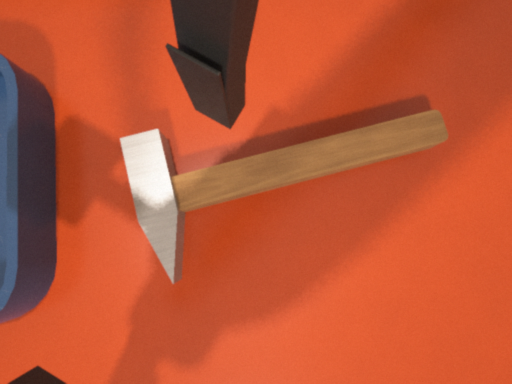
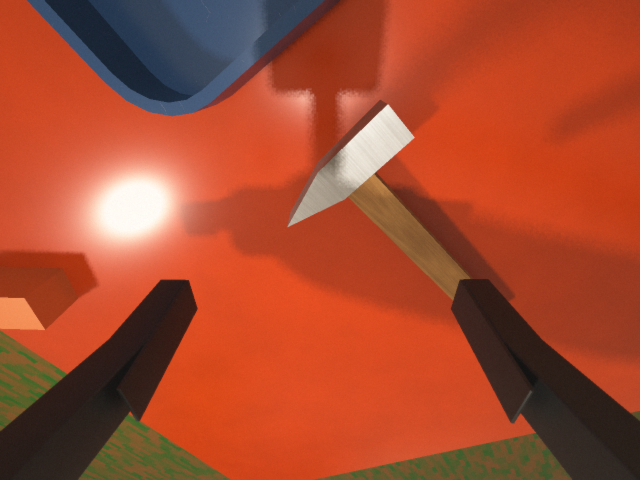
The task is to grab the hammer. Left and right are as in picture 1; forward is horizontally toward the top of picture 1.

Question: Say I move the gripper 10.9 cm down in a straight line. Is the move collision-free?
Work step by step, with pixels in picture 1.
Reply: Path of the gripper's tip: (138, 242) to (194, 239)
Height above the table: 8.9 cm to -2.0 cm
After 7.3 cm, a finger hits the hammer at (227, 162).
Answer: No.
